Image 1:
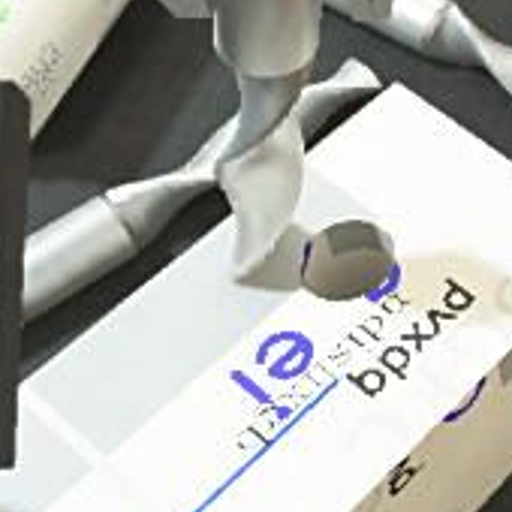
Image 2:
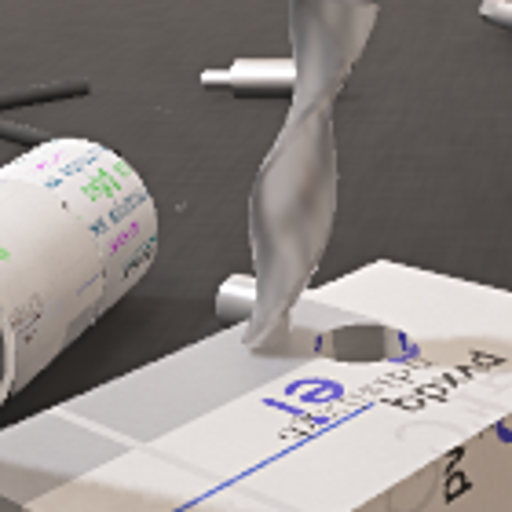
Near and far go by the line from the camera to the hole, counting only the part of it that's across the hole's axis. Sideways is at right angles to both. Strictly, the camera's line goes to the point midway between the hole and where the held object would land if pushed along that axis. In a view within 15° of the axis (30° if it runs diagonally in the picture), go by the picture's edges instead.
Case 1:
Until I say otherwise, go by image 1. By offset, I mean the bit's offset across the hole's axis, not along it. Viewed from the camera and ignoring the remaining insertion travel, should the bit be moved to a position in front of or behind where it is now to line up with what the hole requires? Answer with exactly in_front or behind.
in_front
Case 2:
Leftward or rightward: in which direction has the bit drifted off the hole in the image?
Leftward
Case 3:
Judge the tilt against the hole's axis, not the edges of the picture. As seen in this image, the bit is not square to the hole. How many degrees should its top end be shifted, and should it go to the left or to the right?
12 degrees, to the left
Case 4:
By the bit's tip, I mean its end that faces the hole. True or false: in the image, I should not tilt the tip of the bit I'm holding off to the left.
True
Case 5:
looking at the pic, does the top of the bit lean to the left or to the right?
right
